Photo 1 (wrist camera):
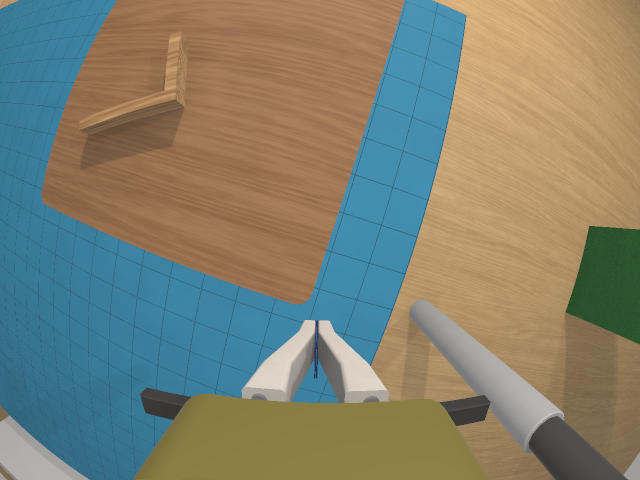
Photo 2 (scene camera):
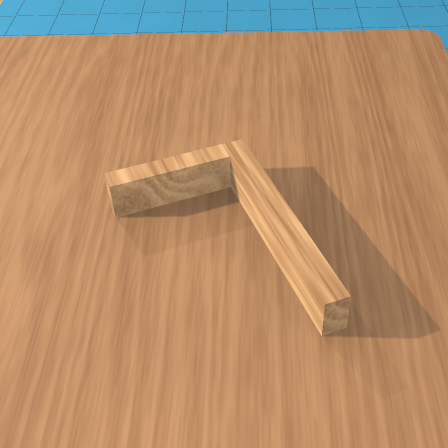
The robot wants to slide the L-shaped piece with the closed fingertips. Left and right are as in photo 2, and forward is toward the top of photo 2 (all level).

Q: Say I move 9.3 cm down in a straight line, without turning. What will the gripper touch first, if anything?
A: Nothing
